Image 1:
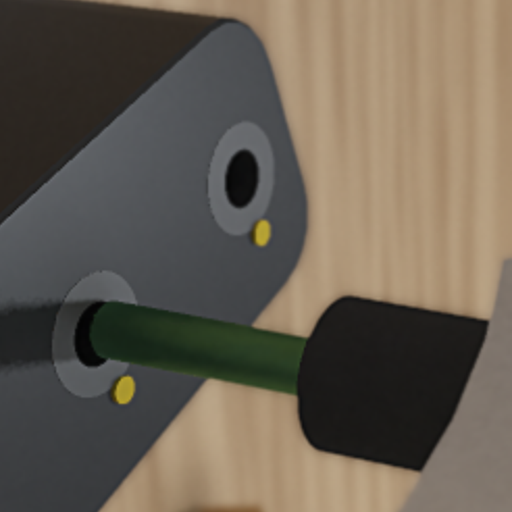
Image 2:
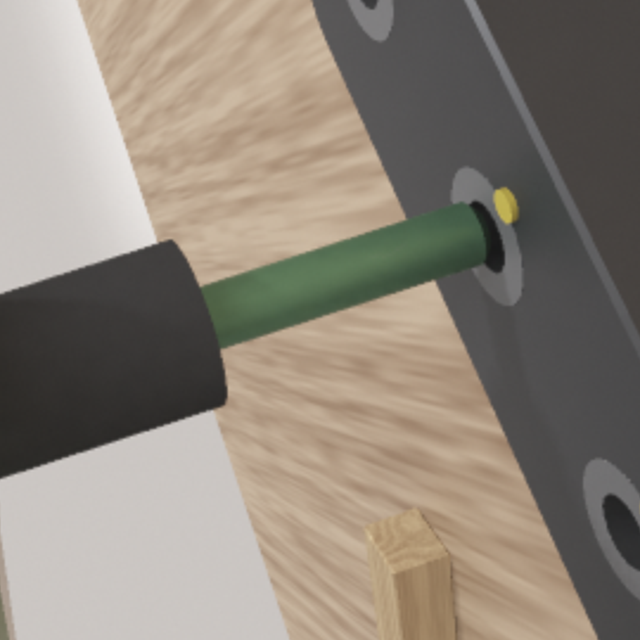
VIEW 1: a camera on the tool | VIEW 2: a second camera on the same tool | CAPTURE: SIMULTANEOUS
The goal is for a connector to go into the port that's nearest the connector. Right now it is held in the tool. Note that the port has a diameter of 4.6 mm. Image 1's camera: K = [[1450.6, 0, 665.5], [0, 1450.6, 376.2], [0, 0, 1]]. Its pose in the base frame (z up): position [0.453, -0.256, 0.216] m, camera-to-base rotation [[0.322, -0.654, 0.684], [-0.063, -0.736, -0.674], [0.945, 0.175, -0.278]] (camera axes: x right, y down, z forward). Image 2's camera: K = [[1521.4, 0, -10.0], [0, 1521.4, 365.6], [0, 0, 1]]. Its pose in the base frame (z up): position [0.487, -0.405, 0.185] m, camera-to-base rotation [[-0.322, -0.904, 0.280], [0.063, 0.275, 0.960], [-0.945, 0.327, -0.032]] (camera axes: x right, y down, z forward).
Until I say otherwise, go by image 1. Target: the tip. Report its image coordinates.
(102, 328)

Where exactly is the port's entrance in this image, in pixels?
(96, 334)

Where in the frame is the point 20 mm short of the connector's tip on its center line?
(366, 379)

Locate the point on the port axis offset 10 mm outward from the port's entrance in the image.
(223, 359)

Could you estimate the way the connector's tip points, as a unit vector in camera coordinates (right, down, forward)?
[-0.95, -0.17, 0.26]

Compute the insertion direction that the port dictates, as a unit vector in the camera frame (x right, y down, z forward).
[-0.94, -0.17, 0.28]

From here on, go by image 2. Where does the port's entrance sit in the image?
(486, 236)

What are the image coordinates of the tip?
(479, 230)

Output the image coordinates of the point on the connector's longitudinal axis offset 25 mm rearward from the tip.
(83, 359)

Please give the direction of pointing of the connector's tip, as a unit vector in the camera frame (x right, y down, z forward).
[0.95, -0.31, 0.04]

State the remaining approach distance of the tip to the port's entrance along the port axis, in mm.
0.2 mm

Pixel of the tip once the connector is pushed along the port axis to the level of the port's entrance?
(482, 229)

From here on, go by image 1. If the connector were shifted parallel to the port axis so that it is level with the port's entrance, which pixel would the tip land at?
(100, 327)

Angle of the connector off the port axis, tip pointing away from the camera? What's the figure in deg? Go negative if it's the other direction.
-1

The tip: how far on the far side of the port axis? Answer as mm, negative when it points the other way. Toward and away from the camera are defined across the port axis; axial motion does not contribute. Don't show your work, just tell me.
0.2

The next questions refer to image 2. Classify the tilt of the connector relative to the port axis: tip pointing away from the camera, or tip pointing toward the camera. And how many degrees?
Away, 1°
